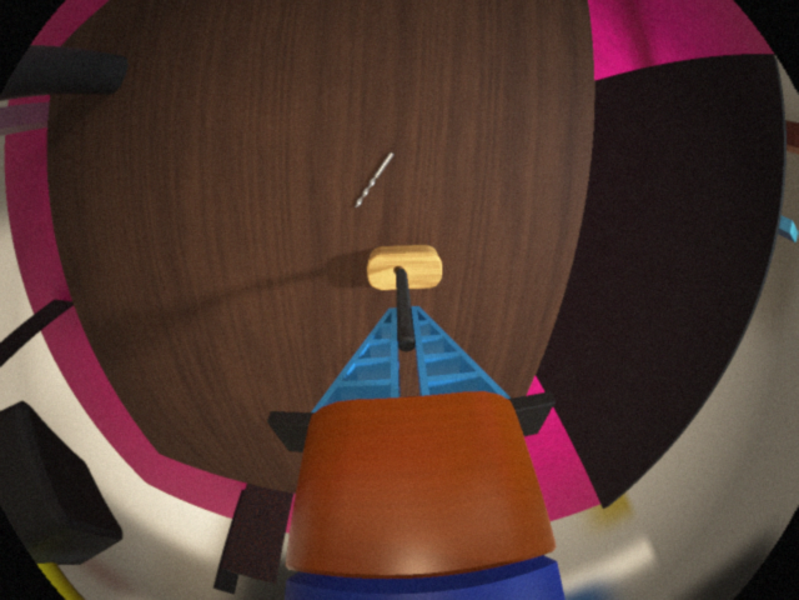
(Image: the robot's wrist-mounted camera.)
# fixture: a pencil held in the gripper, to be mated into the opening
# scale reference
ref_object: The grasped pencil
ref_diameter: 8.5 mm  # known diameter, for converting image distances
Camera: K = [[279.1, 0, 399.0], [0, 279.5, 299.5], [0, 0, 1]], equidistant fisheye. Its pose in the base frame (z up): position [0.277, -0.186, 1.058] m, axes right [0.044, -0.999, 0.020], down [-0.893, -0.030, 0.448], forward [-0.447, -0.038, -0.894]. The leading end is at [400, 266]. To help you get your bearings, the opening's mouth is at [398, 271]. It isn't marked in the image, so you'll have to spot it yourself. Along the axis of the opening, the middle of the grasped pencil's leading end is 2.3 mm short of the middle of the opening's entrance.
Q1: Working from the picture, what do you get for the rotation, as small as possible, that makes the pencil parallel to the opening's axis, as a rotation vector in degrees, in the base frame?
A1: [0, 0, 0]
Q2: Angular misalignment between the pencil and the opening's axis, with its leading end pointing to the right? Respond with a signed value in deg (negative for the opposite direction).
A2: 0
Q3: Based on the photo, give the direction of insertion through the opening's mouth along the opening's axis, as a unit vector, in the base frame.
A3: [0.00, 0.00, -1.00]
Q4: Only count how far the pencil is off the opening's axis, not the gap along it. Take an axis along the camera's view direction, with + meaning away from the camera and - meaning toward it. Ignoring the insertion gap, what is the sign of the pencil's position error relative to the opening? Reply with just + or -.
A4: -
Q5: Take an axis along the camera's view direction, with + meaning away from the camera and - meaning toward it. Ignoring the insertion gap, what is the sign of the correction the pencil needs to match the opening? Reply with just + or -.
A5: +
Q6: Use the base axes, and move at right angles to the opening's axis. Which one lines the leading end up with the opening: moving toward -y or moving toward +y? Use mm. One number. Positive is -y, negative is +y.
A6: -2
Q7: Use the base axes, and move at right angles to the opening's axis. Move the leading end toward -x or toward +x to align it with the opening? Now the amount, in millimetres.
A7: -x, 5 mm
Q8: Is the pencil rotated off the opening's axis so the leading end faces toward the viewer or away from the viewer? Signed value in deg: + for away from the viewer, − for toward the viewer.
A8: 0
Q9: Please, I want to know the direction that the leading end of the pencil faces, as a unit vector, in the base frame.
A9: [0.00, 0.00, -1.00]
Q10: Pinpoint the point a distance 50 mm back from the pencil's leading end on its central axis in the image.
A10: [402, 292]
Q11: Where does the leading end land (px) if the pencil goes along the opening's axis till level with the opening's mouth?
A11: [400, 265]
